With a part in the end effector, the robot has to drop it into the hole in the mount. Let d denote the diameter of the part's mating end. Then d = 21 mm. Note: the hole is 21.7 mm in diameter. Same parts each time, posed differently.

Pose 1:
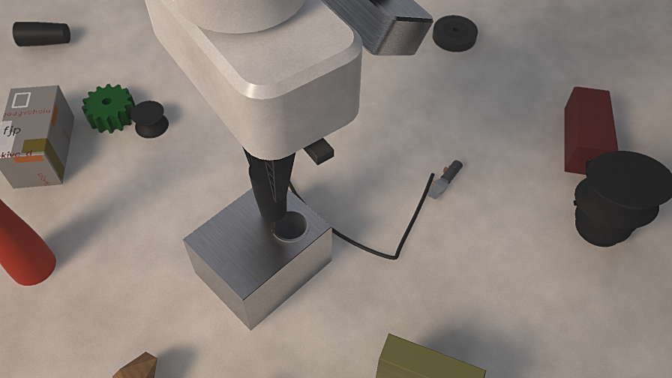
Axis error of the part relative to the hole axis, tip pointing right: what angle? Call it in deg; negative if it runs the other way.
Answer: 1

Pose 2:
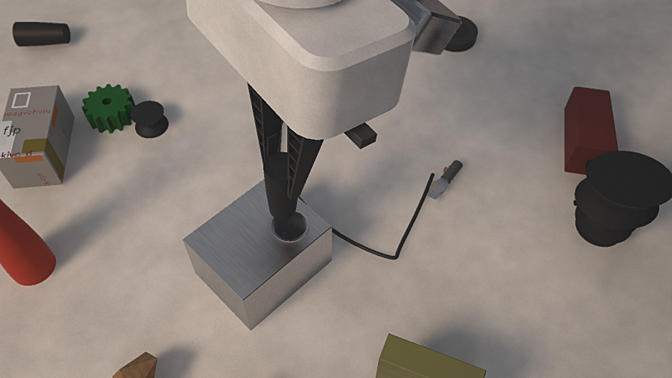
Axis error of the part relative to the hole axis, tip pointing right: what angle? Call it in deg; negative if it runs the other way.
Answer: -3

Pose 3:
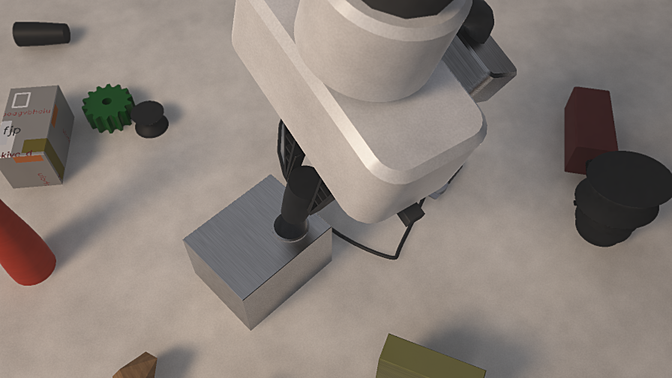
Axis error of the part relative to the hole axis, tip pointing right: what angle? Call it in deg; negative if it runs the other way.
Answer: -11

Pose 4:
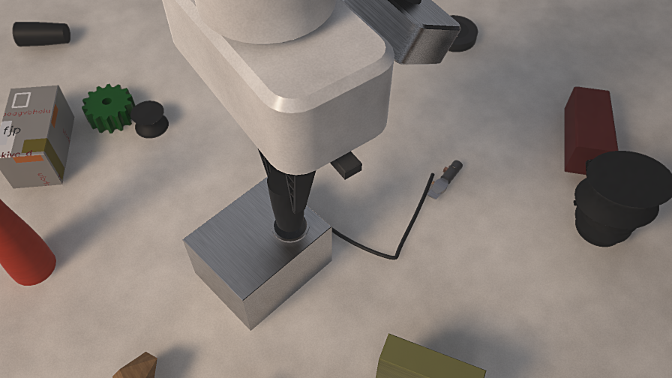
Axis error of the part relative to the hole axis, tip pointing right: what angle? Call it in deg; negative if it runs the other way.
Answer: 0

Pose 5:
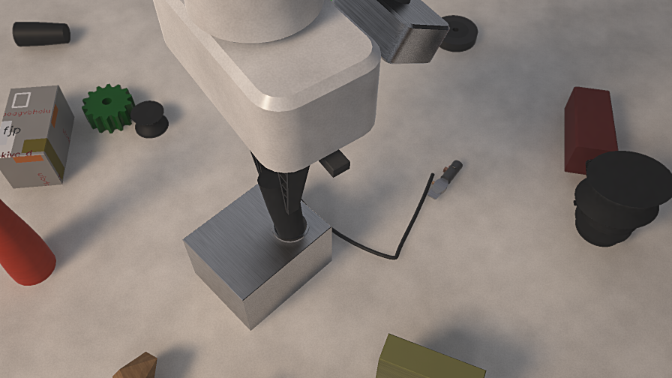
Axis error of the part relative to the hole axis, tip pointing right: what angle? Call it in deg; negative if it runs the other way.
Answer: 8
